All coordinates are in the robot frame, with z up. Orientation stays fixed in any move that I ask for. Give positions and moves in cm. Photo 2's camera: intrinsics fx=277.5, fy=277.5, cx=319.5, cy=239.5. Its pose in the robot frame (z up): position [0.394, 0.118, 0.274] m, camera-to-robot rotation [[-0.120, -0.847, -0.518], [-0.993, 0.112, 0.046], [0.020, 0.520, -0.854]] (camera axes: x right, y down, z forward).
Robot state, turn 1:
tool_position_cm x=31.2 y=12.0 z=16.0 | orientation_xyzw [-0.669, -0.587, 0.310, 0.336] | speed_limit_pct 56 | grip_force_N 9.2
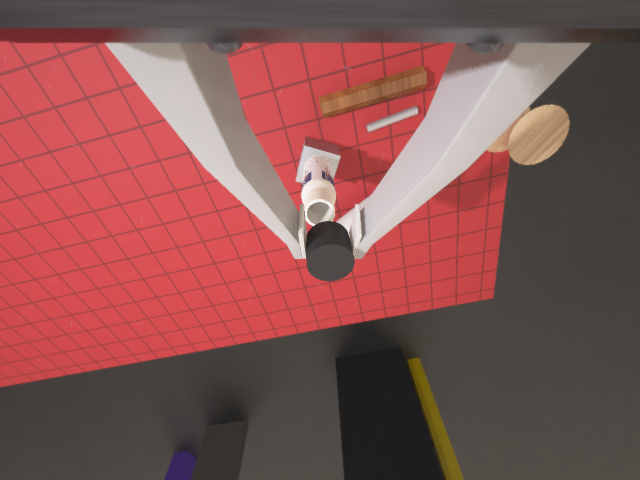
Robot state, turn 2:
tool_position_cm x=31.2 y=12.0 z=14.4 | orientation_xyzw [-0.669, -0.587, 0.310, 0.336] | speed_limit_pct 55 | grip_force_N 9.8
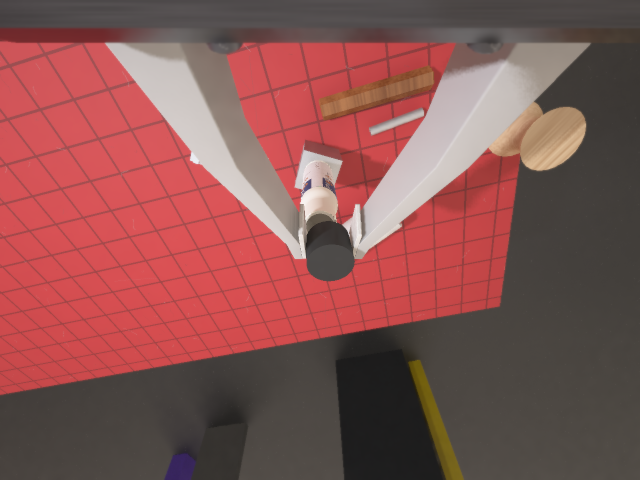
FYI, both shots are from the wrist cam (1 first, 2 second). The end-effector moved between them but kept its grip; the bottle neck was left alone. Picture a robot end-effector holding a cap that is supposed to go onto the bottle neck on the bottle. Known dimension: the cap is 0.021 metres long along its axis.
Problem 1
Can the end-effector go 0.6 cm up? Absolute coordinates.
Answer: x=31.2 y=12.0 z=15.0

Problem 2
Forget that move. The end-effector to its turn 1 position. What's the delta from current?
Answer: x=0.0 y=0.0 z=1.6
